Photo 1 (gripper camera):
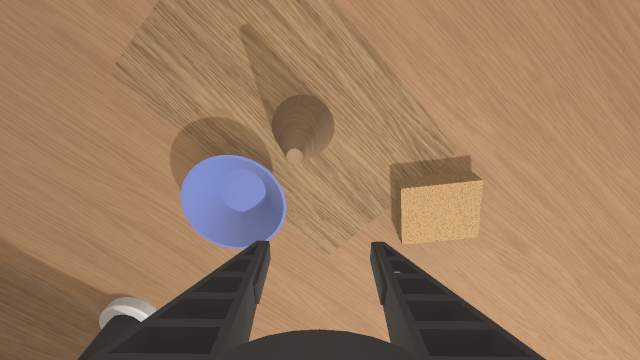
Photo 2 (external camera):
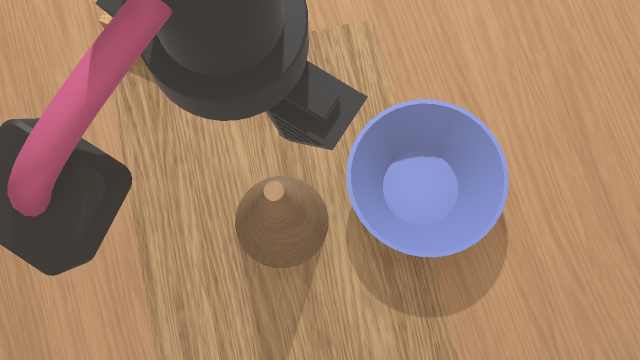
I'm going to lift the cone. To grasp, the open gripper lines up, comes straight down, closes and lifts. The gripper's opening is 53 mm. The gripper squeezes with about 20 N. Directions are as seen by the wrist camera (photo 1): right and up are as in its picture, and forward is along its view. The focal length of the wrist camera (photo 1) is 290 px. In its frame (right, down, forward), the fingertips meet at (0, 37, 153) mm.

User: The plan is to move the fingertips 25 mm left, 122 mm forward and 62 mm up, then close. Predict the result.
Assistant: It's held firmly, and lifts cleanly.
